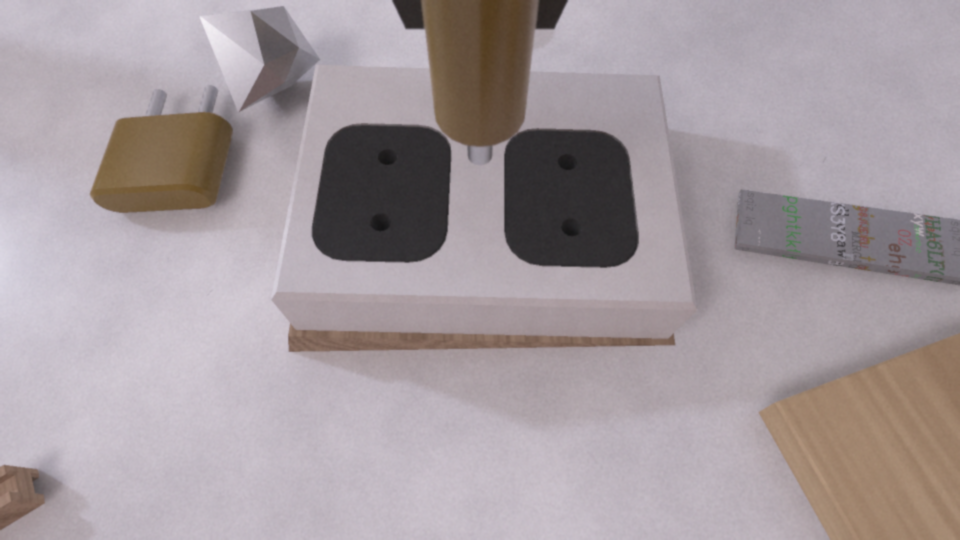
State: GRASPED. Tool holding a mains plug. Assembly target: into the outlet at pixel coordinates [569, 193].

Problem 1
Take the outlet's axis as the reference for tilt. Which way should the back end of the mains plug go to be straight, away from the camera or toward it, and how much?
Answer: Away from the camera, 2 degrees.
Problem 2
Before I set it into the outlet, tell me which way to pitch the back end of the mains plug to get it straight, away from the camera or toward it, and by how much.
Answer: Away from the camera by 2°
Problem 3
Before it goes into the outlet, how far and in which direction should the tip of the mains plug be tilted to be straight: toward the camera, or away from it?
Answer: 2° toward the camera
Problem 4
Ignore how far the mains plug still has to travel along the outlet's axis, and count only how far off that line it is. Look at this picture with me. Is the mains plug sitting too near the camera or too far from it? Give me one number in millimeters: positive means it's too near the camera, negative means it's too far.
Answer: +10 mm
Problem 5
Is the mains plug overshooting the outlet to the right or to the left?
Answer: left
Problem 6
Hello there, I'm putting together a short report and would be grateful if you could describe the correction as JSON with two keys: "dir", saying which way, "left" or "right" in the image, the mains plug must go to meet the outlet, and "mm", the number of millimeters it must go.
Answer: {"dir": "right", "mm": 21}
